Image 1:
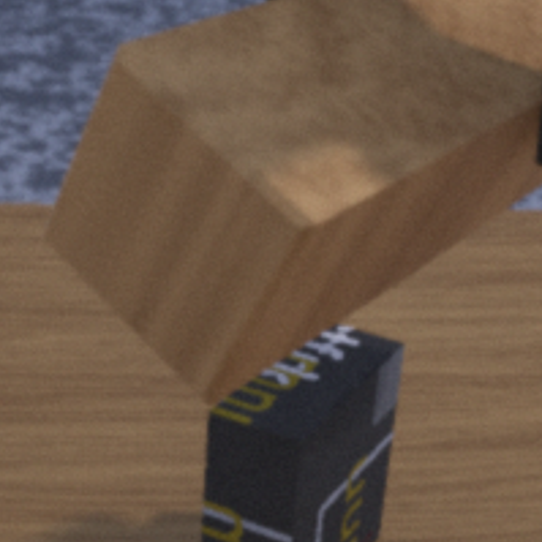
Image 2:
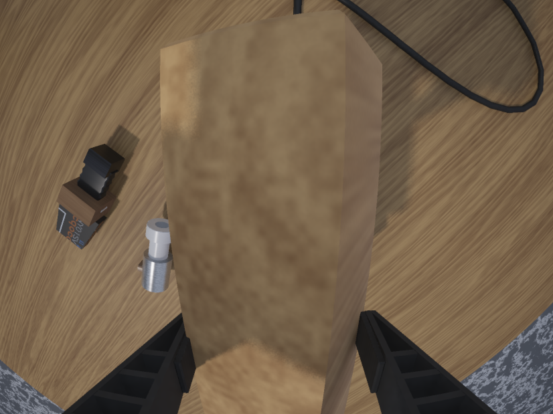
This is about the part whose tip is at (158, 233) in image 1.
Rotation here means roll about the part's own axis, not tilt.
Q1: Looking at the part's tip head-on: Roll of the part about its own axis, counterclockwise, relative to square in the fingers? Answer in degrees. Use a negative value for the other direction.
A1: -26
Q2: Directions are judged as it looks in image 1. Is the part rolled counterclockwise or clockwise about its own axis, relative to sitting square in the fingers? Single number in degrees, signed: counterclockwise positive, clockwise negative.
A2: -26
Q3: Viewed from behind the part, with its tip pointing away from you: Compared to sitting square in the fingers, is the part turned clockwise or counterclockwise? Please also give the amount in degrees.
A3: 26° counterclockwise
